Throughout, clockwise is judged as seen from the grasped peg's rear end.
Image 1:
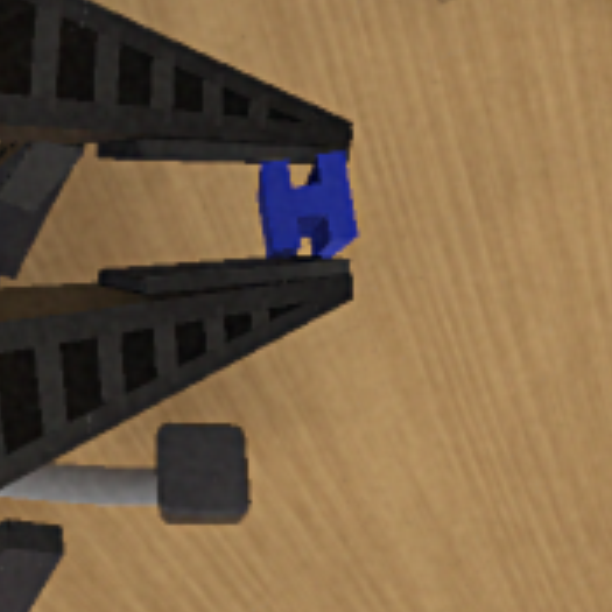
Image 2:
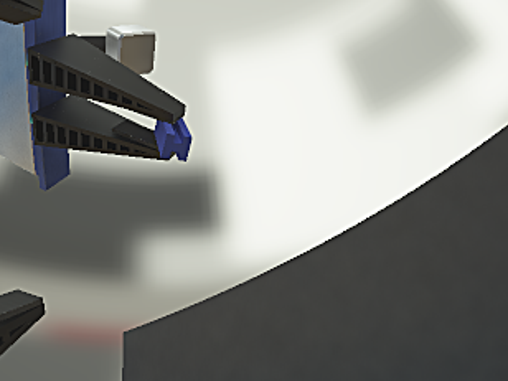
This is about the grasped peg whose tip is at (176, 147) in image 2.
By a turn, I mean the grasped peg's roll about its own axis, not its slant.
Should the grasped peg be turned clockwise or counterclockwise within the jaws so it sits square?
Clockwise

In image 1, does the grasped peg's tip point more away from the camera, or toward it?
Away
